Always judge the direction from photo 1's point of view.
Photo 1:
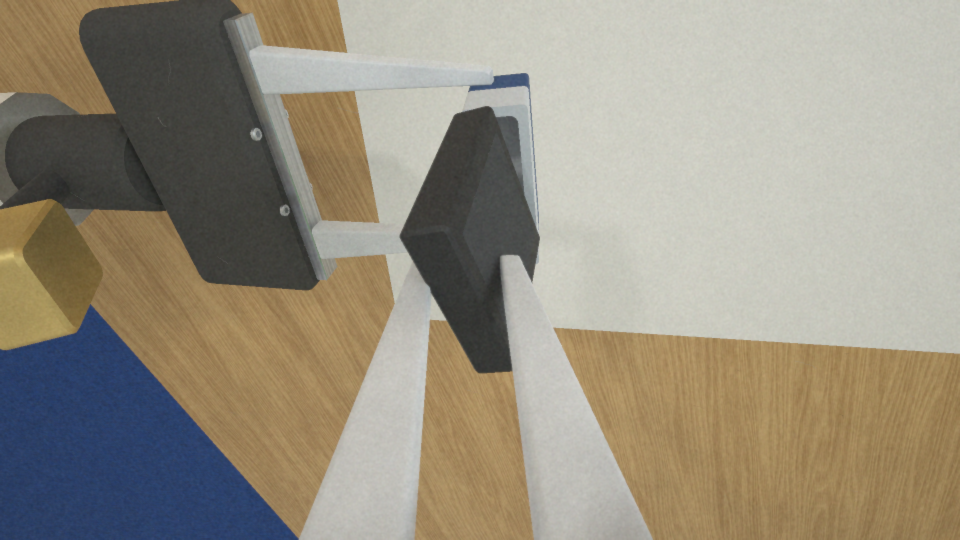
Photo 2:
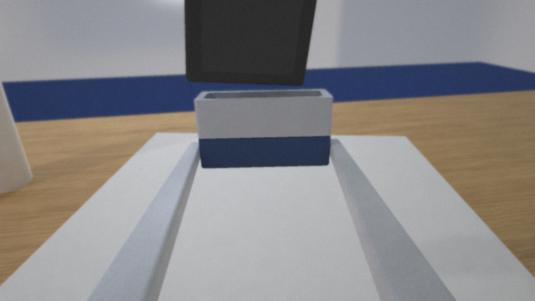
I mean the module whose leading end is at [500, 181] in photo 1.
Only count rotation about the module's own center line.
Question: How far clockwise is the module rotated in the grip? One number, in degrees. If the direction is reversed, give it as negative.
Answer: -20.2
